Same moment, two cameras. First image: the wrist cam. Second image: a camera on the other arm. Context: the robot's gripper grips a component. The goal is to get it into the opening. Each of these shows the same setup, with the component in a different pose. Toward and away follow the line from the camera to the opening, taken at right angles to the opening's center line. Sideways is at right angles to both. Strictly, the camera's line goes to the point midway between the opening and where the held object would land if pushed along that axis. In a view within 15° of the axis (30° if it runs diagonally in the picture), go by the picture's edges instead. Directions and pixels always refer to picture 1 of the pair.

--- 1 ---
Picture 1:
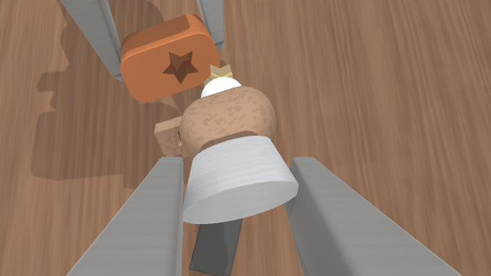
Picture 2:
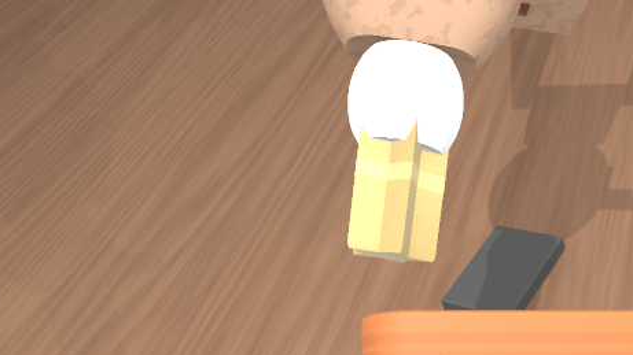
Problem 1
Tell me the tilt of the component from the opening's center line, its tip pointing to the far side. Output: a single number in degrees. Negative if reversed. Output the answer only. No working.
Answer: +7

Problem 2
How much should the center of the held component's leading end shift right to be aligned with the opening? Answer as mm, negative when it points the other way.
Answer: -15.8

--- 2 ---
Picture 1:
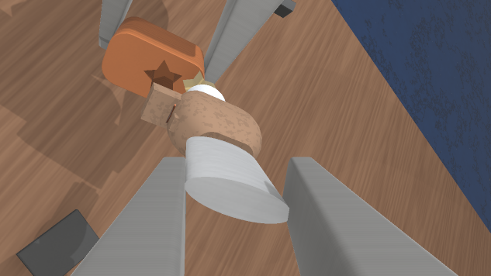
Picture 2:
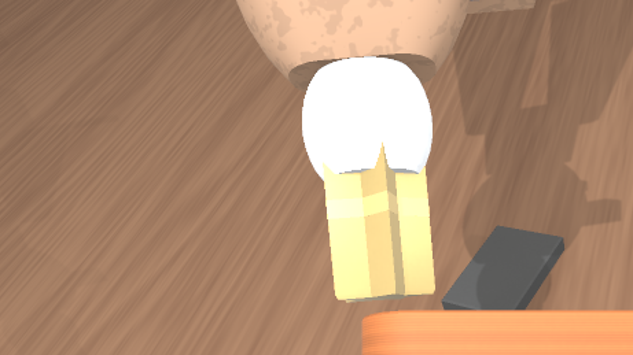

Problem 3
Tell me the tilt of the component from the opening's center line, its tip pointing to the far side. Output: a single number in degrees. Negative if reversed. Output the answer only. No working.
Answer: +5

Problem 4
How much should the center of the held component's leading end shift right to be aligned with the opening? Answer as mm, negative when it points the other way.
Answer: -17.0

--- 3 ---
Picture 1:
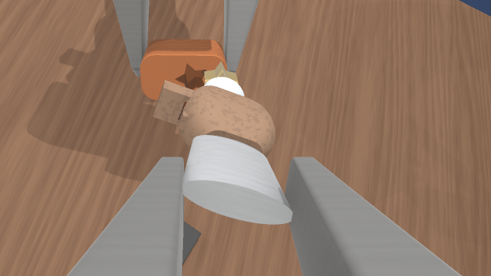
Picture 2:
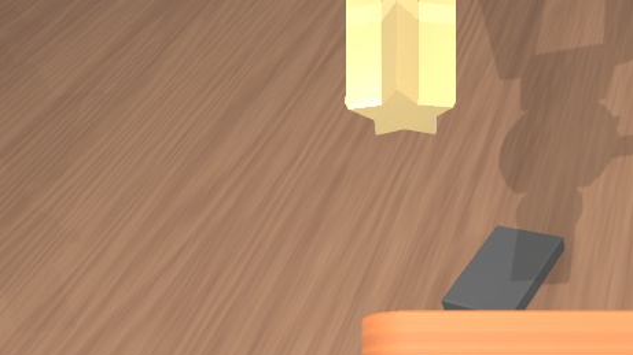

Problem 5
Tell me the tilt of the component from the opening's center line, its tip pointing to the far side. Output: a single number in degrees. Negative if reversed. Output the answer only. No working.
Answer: 0

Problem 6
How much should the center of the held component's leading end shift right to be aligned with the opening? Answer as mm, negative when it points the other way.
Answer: -14.0

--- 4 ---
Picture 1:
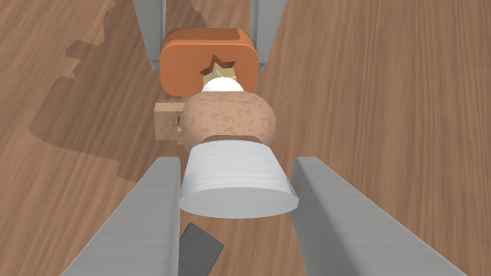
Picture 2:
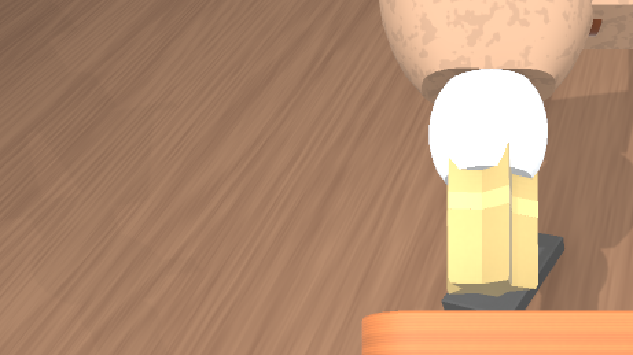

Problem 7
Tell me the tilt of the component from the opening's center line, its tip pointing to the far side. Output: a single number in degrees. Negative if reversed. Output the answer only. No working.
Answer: 0

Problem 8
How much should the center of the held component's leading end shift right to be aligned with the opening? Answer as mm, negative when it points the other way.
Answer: 0.0

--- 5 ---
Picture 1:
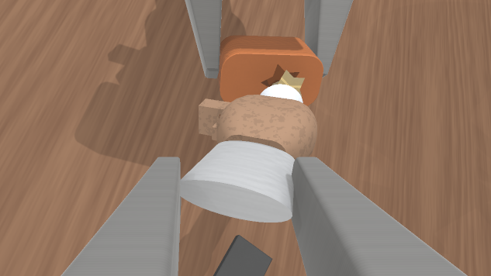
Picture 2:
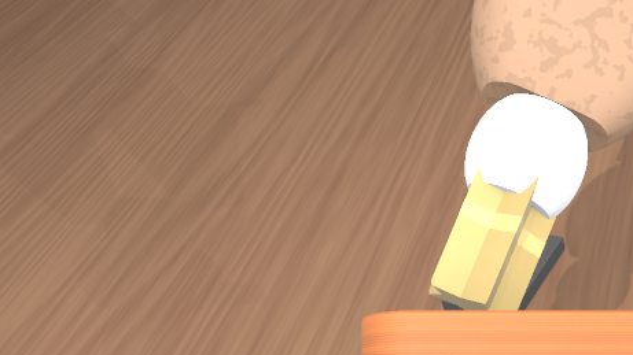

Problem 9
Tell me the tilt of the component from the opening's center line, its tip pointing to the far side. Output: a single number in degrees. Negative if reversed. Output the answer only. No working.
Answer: +14

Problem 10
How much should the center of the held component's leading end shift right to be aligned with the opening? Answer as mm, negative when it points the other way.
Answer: -3.0

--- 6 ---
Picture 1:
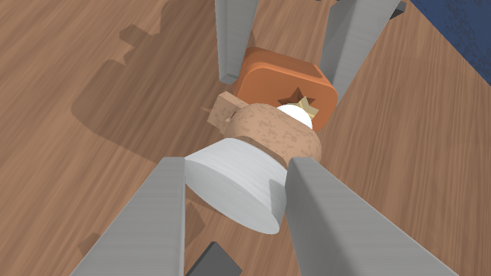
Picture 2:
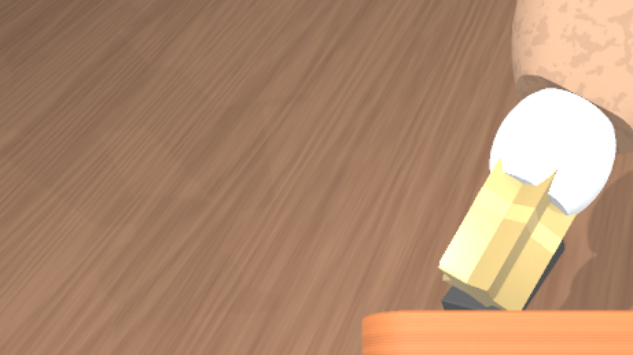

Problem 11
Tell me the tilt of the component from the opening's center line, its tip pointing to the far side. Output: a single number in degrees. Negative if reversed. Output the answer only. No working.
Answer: +24

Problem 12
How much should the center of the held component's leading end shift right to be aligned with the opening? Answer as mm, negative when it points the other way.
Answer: -1.5
